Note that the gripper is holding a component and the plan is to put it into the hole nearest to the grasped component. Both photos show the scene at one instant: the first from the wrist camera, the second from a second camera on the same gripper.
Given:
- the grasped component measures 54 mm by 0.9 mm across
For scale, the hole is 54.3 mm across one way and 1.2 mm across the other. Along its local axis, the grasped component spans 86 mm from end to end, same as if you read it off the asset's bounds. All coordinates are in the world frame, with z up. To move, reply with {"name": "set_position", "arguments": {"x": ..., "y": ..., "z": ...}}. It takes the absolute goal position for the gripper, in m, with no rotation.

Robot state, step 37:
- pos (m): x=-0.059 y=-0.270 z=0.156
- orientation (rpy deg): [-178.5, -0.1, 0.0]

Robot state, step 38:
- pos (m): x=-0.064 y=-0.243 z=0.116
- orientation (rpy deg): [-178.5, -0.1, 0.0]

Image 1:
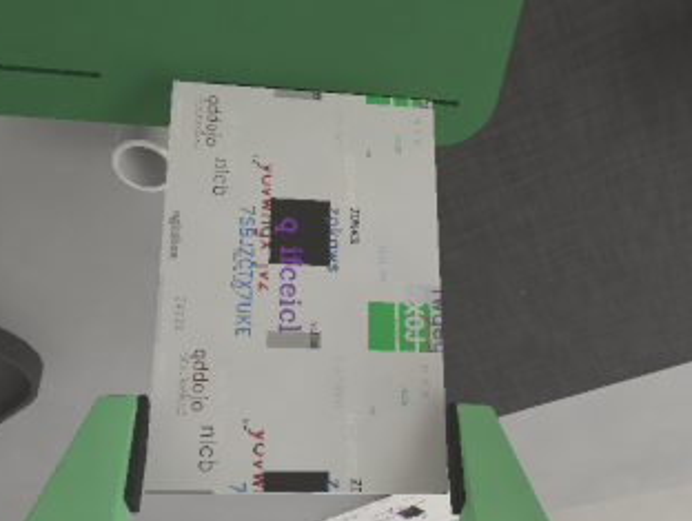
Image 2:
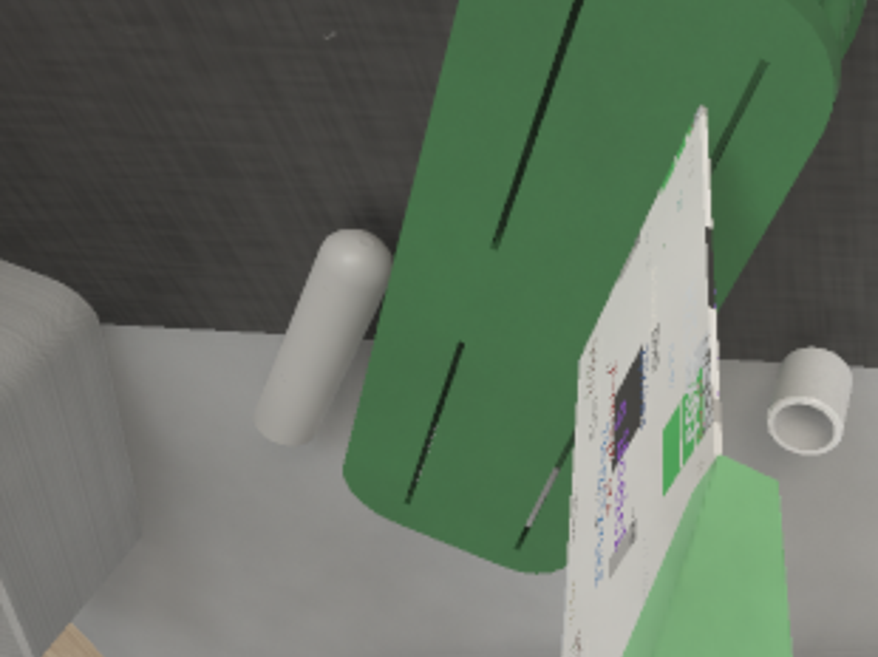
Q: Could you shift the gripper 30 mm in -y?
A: {"name": "set_position", "arguments": {"x": -0.064, "y": -0.273, "z": 0.116}}
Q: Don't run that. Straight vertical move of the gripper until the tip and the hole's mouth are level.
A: {"name": "set_position", "arguments": {"x": -0.064, "y": -0.243, "z": 0.109}}
